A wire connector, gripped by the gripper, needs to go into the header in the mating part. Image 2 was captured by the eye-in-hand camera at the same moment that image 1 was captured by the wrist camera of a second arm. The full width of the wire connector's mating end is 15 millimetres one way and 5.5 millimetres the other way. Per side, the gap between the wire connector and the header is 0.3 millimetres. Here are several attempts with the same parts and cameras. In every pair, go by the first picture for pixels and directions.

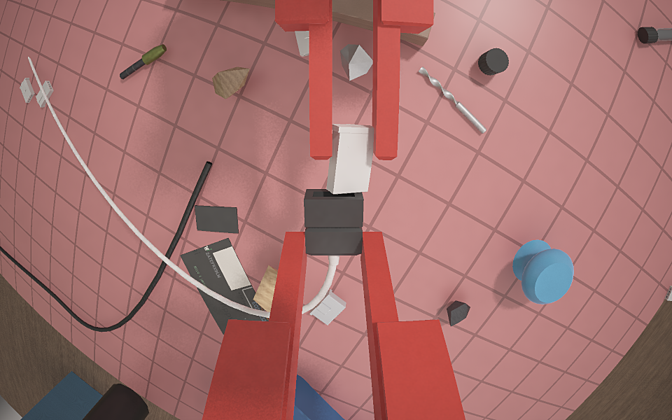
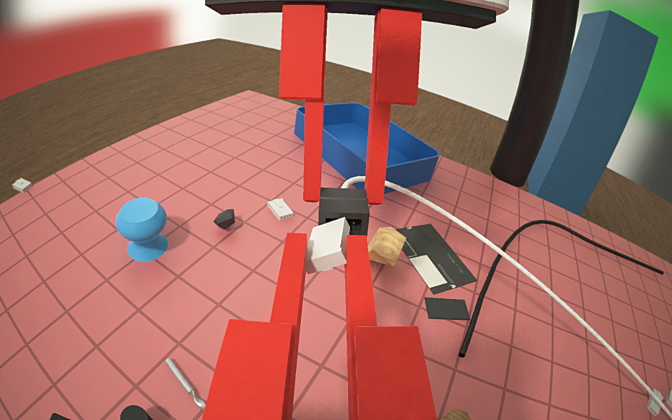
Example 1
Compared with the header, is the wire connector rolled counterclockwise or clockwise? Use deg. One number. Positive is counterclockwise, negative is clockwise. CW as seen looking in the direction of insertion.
+27

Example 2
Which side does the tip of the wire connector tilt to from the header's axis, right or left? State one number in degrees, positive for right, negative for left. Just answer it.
-6

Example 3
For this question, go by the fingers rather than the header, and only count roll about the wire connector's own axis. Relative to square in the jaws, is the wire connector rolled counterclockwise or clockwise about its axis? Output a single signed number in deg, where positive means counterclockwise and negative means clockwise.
+27

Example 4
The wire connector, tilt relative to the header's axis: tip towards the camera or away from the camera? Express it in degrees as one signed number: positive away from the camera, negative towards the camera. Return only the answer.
+1

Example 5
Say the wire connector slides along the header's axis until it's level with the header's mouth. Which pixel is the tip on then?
(347, 193)

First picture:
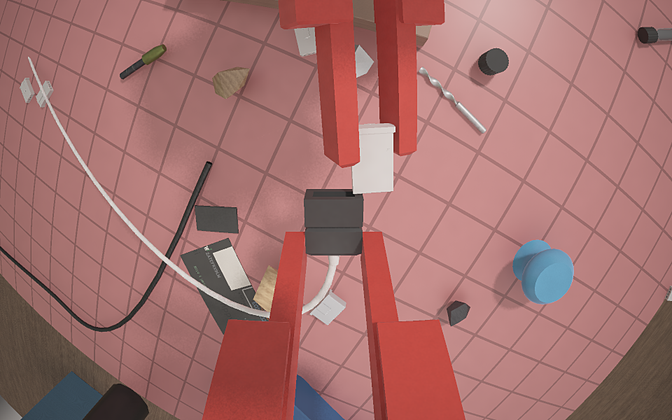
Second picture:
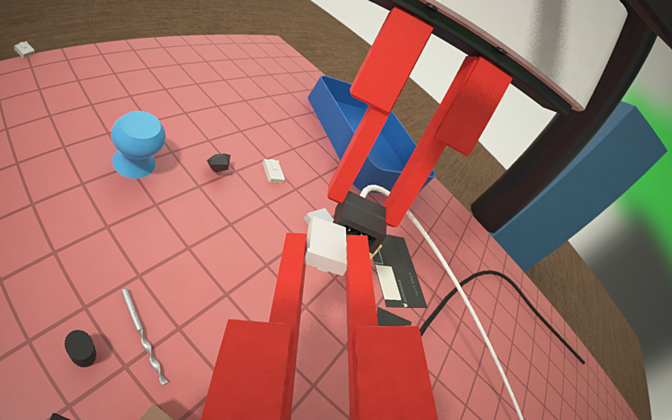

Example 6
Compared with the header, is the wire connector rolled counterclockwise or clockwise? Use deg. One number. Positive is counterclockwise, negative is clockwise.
+2

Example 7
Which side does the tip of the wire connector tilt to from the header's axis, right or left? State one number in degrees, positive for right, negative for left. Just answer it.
+3

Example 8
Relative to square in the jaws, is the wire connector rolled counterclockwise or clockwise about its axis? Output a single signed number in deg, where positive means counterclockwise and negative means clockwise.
-21

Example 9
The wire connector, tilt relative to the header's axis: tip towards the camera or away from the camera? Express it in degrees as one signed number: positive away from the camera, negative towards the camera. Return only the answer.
+7

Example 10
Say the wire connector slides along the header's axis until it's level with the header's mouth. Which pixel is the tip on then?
(372, 193)
